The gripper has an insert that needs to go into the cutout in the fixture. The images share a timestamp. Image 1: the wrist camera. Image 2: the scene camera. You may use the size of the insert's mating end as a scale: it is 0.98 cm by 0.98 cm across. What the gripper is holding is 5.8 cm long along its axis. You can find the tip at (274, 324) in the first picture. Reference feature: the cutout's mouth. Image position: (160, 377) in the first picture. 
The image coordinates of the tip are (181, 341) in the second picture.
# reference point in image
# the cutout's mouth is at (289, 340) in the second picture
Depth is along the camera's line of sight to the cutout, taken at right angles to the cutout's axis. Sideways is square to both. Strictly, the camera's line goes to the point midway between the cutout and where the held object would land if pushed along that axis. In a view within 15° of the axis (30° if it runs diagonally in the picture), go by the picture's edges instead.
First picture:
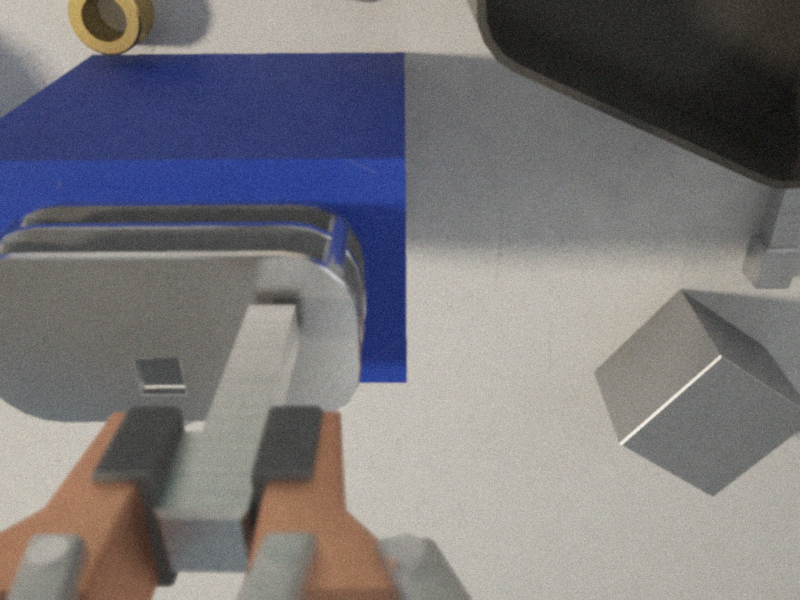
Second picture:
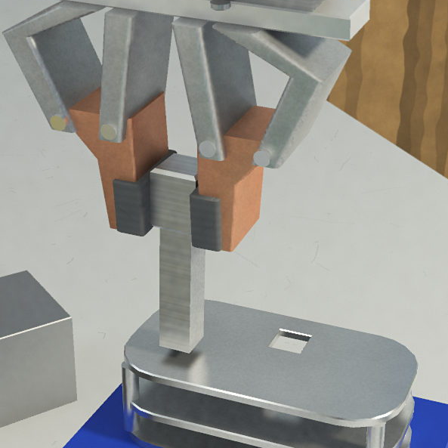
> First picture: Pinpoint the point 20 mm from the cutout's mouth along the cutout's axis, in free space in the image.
(132, 437)
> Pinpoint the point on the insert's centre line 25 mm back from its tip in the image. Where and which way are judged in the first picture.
(251, 399)
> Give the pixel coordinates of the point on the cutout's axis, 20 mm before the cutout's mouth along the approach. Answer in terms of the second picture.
(291, 284)
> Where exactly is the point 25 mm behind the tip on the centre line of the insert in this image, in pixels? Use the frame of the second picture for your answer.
(182, 268)
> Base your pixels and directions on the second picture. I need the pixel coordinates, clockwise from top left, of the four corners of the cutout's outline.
(280, 329), (310, 335), (299, 353), (268, 346)
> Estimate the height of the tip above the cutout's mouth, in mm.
3.0 mm
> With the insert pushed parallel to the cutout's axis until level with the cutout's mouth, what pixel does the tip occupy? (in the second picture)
(181, 349)
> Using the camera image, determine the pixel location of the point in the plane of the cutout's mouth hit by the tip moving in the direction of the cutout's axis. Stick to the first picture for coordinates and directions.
(276, 316)
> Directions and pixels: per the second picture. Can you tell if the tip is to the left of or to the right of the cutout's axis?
Left
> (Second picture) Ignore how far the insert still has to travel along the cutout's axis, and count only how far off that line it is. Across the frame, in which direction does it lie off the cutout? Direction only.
left
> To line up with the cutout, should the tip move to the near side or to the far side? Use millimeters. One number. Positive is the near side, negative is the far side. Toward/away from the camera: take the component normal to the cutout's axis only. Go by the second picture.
-4.3
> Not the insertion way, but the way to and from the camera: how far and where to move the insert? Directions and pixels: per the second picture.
4.3 mm farther from the camera
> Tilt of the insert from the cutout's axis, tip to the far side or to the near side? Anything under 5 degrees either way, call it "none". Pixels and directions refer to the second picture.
none
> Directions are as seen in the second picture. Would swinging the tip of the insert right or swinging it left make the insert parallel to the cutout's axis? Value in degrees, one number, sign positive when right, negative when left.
1
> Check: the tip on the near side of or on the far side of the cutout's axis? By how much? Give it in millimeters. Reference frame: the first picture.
Near side, 26.8 mm
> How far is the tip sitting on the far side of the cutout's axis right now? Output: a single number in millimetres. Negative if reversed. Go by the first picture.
-26.8
